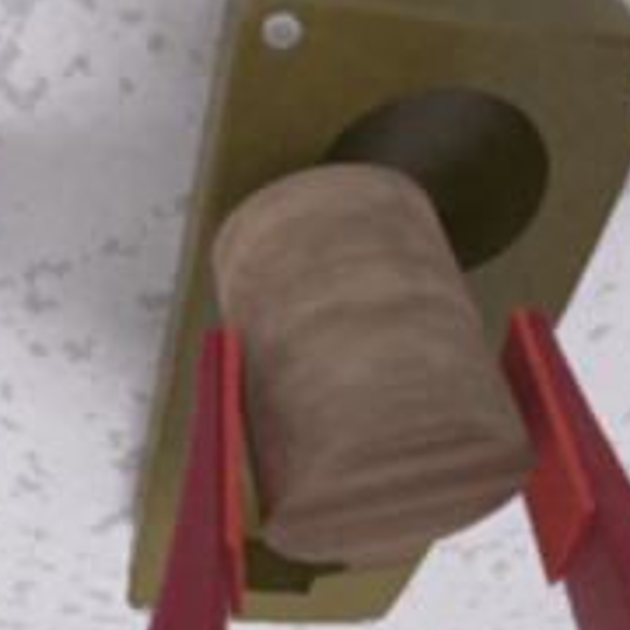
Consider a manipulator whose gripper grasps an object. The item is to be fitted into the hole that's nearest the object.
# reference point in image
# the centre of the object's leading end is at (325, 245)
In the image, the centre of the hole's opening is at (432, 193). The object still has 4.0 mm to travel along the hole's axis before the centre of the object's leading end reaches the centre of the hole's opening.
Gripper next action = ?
Tilt the object's tail end 5.4 degrees to the left and 10.2 degrees toward the viewer, pivoting on its leading end. Twist it 10.7 degrees clockwise, as seen from its tail end. Shift the object 17.3 mm to the right and 1.8 mm toward the viewer. Then guide it straight in.
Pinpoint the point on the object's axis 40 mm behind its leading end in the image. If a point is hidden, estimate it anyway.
(395, 480)
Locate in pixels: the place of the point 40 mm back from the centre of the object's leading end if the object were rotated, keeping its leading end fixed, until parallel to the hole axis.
(355, 461)
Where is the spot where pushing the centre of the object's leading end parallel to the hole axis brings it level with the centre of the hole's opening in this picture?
(322, 228)
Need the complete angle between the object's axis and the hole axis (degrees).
11.5 degrees
